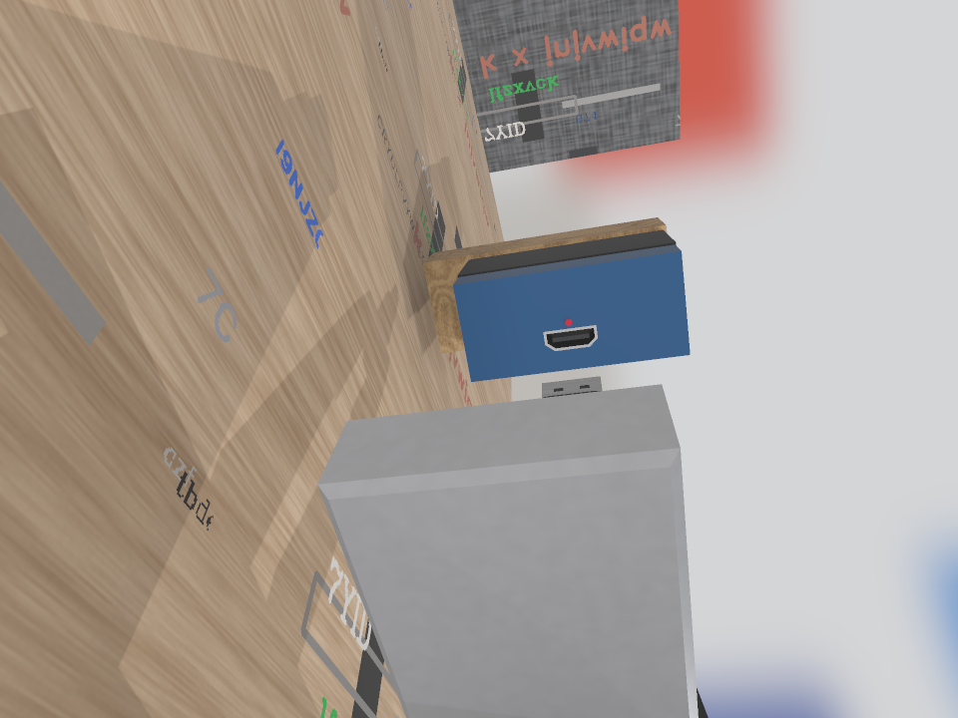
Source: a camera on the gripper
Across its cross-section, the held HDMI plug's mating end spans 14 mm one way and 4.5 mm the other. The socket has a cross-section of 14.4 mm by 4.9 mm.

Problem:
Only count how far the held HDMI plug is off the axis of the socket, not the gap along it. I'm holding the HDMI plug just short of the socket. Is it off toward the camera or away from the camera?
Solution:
It's off toward the camera.
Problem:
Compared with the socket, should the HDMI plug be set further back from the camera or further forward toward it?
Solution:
Further back
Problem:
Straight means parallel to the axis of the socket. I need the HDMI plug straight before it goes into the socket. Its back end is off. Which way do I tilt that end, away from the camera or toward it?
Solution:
Toward the camera.
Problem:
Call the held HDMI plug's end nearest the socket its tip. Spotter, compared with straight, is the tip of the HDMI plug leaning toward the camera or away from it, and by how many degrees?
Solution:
Toward the camera, 9.9°
